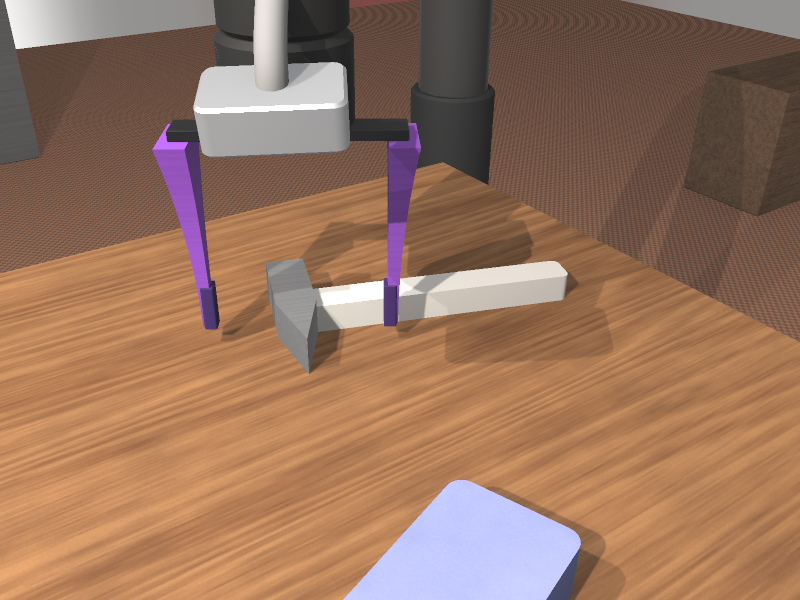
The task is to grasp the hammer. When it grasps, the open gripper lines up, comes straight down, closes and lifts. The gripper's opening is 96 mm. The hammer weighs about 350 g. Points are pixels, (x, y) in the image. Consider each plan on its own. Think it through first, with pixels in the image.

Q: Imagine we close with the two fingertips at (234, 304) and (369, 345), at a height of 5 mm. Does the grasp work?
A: Way in: clear.
The fingers overlap it by 18 mm from their tips.
Width at the pads: 35 mm
Once gripped, the pads press on it about 10° from head-on.
Weight: about 350 g
Center of mass: (309, 304), 13 mm horizontally from the middle of where it's gripped
The pads can hold that.
Answer: Yes.

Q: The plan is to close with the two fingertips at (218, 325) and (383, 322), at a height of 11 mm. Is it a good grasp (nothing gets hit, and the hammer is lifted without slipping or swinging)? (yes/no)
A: Way in: clear.
The fingers overlap it by 12 mm from their tips.
Width at the pads: 22 mm
Once gripped, the pads press on it about 10° from head-on.
Weight: about 350 g
Center of mass: (309, 304), 22 mm horizontally from the middle of where it's gripped
The pads can hold that.
Answer: yes
